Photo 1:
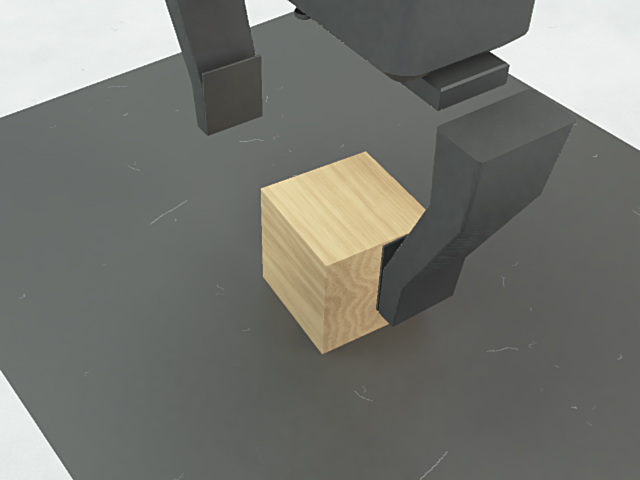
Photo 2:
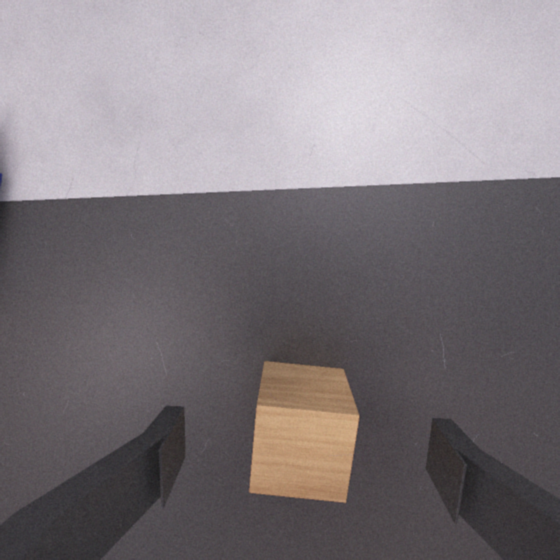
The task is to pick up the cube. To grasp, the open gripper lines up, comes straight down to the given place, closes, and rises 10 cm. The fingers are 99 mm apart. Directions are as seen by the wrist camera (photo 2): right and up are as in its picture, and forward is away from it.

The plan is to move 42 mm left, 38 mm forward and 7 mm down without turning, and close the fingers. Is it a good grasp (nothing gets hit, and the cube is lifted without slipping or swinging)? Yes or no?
No

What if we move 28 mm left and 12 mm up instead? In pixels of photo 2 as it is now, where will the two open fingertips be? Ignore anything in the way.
[117, 403] and [359, 414]

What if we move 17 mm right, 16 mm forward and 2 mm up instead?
[233, 412] and [451, 422]

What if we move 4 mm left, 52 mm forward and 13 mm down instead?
[204, 412] and [381, 420]
